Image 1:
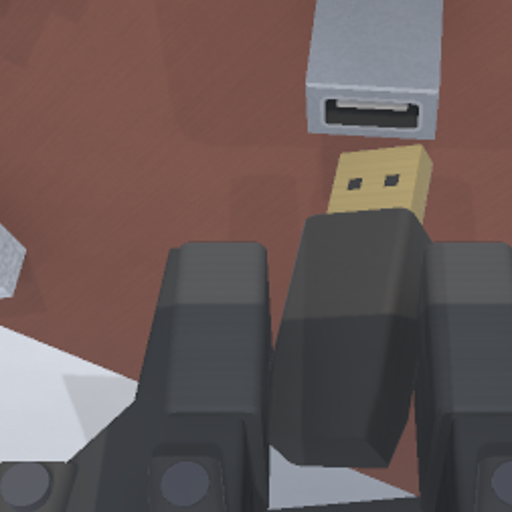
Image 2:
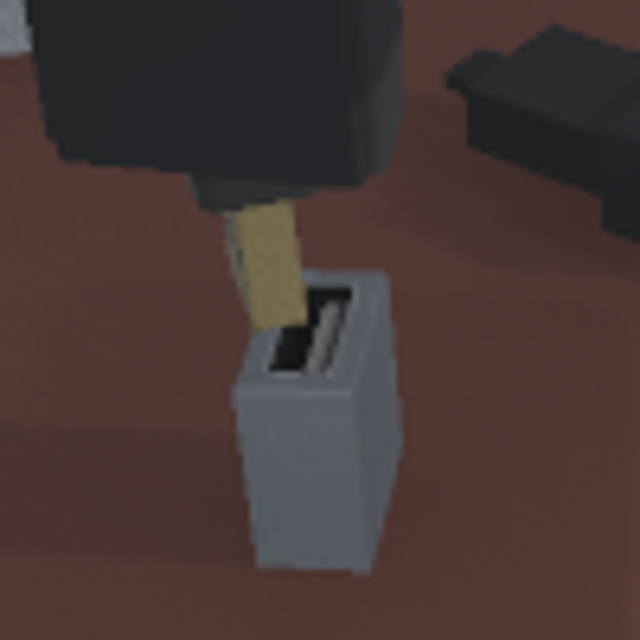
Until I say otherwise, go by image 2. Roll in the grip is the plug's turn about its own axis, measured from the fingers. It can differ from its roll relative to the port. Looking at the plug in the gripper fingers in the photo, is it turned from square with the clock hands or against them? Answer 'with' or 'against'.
against
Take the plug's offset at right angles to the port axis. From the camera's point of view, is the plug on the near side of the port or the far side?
The near side.
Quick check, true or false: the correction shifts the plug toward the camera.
False
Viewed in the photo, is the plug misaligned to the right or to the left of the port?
Left
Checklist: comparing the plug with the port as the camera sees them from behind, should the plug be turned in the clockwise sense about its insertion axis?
Yes
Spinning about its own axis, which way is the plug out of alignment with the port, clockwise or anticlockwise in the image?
It's out anticlockwise.
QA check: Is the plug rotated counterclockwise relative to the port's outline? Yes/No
Yes
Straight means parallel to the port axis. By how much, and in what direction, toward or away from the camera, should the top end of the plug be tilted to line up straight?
7° toward the camera
